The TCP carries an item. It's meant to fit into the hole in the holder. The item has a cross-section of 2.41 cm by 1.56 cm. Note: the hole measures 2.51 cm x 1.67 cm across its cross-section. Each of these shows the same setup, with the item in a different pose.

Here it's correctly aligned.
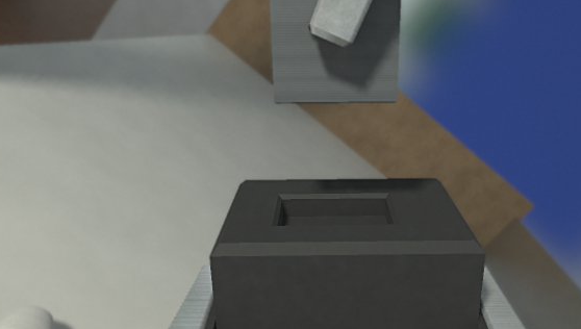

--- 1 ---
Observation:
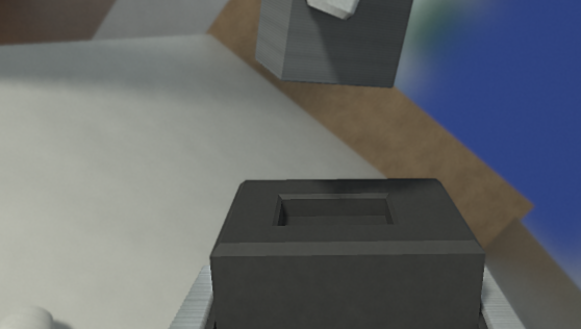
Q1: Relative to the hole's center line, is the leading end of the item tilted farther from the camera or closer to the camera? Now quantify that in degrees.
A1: Farther, 4.1°

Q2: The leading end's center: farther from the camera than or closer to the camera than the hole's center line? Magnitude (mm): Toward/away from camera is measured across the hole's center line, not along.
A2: Closer, 2.5 mm
